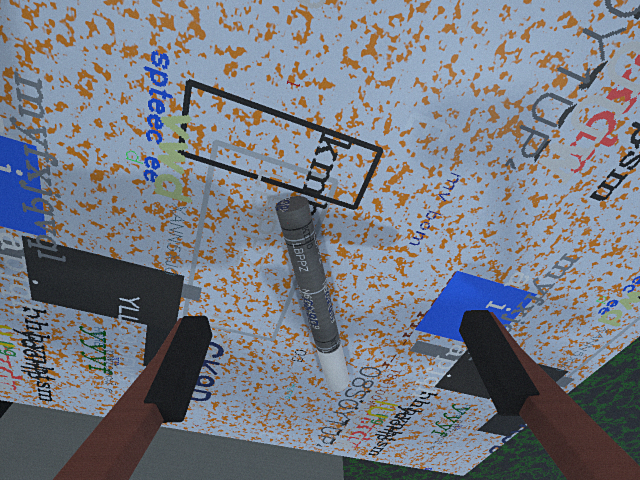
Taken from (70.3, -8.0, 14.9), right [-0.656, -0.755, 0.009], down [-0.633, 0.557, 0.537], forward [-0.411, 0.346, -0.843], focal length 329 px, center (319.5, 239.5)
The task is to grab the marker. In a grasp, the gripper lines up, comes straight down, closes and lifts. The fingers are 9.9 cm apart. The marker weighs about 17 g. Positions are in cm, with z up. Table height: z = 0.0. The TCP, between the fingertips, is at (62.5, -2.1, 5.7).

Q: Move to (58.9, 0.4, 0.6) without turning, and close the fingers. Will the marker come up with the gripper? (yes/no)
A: yes
